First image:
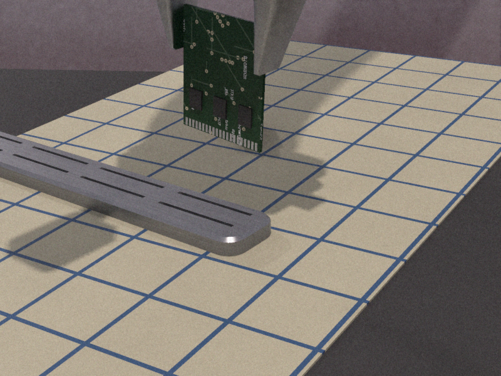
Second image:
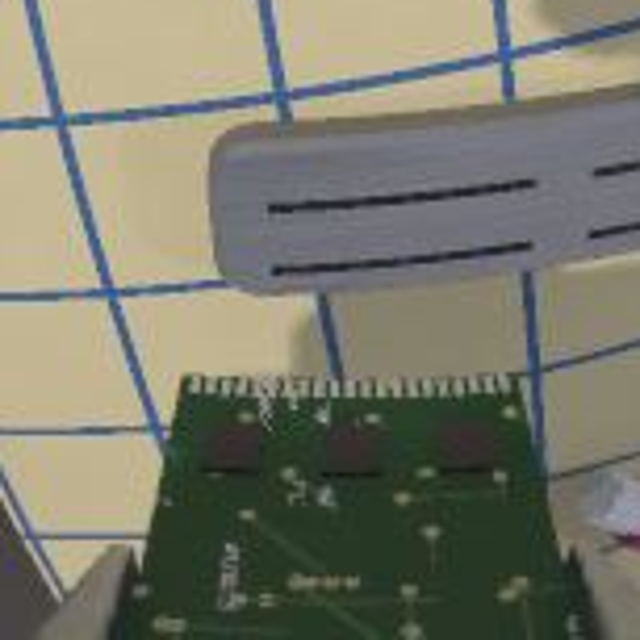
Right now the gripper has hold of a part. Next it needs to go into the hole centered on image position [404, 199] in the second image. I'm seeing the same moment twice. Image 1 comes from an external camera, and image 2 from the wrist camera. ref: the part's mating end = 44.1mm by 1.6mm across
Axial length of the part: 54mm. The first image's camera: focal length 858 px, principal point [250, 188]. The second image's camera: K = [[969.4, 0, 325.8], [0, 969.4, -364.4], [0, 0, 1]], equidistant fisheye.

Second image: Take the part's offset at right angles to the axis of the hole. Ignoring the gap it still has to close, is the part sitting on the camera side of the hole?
No
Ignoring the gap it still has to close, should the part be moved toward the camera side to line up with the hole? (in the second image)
Yes
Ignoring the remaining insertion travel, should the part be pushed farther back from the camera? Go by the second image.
No.
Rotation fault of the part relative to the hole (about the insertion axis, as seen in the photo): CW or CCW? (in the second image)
CW
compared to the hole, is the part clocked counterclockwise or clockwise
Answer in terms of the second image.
clockwise
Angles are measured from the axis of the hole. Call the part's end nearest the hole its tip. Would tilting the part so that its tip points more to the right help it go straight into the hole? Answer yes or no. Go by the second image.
no
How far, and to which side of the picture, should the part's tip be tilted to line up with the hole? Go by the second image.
4.7° to the left
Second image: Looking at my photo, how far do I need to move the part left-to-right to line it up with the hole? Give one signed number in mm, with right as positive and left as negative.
+13.3 mm
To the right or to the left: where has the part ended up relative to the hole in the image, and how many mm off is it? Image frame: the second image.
To the left, 13.3 mm
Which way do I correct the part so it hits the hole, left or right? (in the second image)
right
